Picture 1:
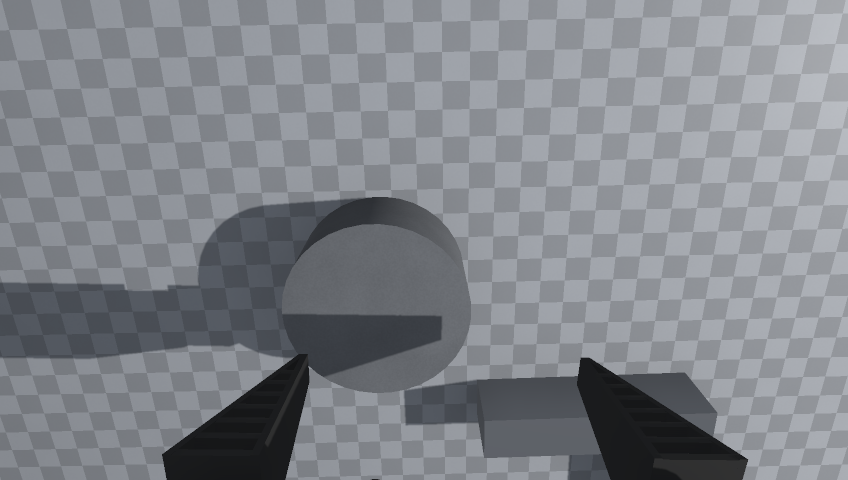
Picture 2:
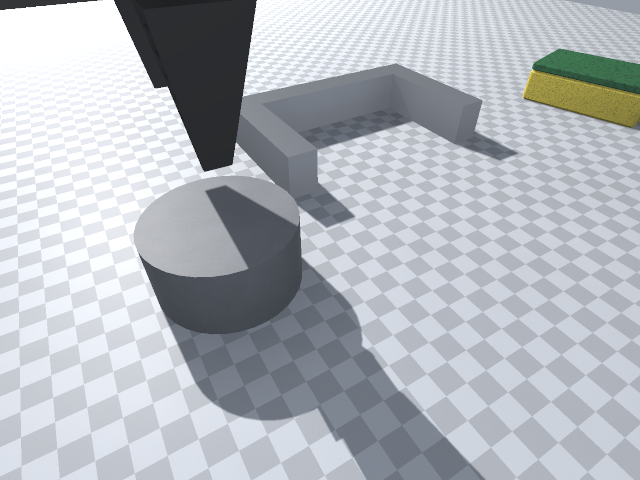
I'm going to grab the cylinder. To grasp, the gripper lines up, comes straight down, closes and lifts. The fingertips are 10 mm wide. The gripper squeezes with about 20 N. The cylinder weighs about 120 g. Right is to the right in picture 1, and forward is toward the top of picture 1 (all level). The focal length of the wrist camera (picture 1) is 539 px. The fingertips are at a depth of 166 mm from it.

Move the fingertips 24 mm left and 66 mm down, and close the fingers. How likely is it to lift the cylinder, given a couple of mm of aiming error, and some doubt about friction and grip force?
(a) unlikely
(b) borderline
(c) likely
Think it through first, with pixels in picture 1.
Open fingertips: (281, 278) and (478, 281)
Their height above the table: 5 mm
Way in: clear.
The fingers overlap it by 30 mm from their tips.
Width at the pads: 69 mm
Once gripped, the pads press on it head-on.
Weight: about 120 g
Center of mass: (379, 292), 0 mm horizontally from the middle of where it's gripped
The pads can hold that.
Answer: c
